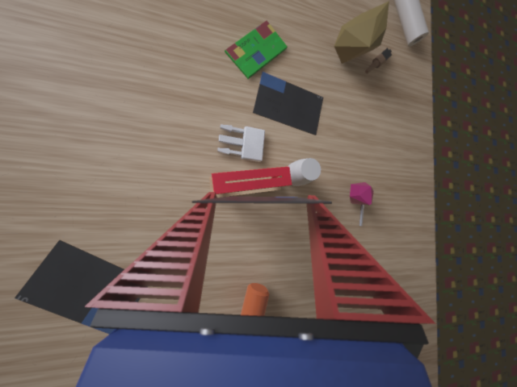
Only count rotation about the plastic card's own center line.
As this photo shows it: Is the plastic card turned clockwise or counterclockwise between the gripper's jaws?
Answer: counterclockwise
